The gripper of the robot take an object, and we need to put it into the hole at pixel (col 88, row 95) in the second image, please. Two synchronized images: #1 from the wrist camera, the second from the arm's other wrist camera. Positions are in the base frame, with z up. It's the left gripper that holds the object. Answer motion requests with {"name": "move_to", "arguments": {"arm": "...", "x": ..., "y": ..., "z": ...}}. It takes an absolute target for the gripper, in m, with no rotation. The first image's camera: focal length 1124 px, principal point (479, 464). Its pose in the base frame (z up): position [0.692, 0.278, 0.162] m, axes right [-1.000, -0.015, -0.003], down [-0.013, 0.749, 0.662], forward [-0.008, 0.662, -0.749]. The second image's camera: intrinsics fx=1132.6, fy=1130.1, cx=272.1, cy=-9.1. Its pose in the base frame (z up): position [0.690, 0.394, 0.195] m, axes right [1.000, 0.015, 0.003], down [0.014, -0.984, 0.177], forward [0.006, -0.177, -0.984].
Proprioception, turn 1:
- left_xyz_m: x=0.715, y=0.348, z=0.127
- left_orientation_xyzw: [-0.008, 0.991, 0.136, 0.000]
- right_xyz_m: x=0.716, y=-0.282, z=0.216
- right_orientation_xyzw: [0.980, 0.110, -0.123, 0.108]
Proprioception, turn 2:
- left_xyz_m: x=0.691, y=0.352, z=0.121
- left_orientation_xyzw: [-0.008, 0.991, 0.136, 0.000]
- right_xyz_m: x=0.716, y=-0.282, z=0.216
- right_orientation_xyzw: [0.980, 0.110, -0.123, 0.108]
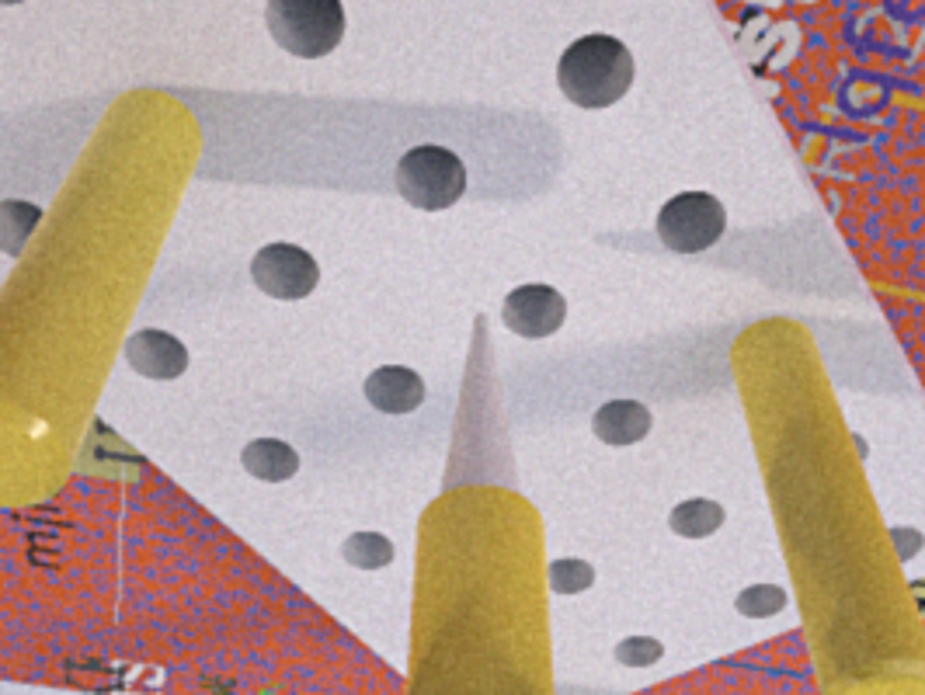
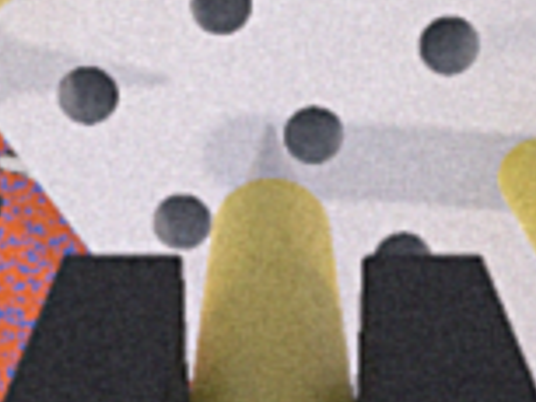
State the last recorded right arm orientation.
[0.980, 0.110, -0.123, 0.108]
